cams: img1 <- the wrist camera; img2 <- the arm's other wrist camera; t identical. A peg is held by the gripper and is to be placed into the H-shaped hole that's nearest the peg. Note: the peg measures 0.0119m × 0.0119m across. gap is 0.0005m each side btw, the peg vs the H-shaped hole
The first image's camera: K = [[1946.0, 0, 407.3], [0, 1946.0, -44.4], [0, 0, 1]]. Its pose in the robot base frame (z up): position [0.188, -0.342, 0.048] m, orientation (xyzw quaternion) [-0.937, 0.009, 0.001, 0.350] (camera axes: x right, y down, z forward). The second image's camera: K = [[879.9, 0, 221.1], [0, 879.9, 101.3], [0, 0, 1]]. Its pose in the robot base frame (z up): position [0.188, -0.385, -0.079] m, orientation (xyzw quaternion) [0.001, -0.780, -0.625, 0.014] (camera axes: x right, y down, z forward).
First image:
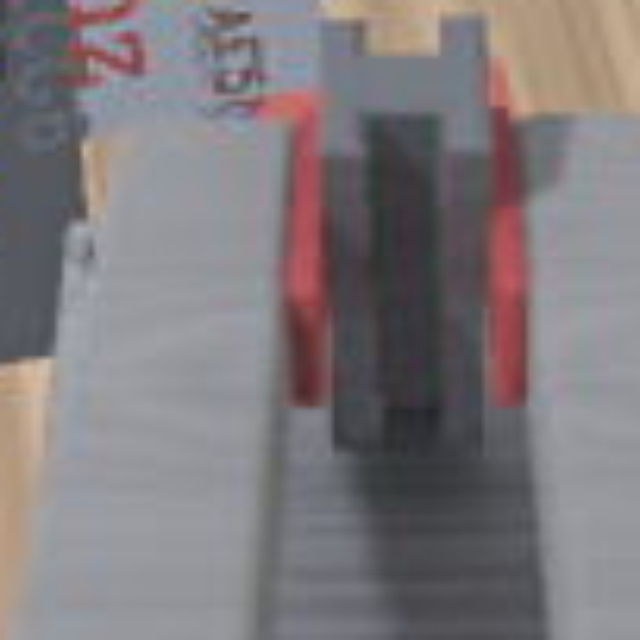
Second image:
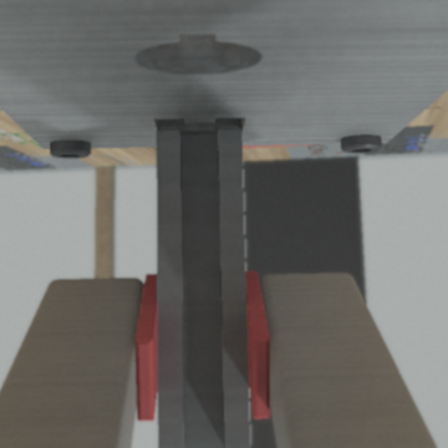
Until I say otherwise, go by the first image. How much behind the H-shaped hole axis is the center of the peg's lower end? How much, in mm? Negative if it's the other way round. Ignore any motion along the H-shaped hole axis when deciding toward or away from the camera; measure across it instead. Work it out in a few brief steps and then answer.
The first image: tip at (409, 383), H-shaped hole at (407, 380)
The second image: tip at (199, 133), H-shaped hole at (200, 126)
Let g be the gap along the axis, d the offset away from the first image's camera, and s the offset to the right in the first image
s ≈ 0.1 mm
In the first image it looks -0.2 mm out along the axis: 0.48 g + 0.88 d = -0.2
In the second image it looks 0.9 mm out along the axis: 0.98 g + 0.19 d = 0.9
Solving: g = 1.1 mm, d = -0.8 mm
So: -0.8

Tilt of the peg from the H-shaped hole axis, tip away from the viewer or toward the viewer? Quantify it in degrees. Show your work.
If it were straight, the peg would be seen about 29° from end-on
It's seen about 29° from end-on
Its tail end leans 29 - 29 = 0°
So: 0 deg
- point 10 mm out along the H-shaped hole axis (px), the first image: (406, 321)
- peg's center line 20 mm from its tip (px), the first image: (407, 257)
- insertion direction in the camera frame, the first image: [0.01, 0.66, 0.75]
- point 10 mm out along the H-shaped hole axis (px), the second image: (201, 195)
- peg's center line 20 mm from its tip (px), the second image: (201, 273)
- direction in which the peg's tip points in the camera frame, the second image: [-0.02, -0.98, 0.22]
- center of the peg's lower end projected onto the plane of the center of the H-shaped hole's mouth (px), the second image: (199, 125)
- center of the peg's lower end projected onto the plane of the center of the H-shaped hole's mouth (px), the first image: (409, 388)
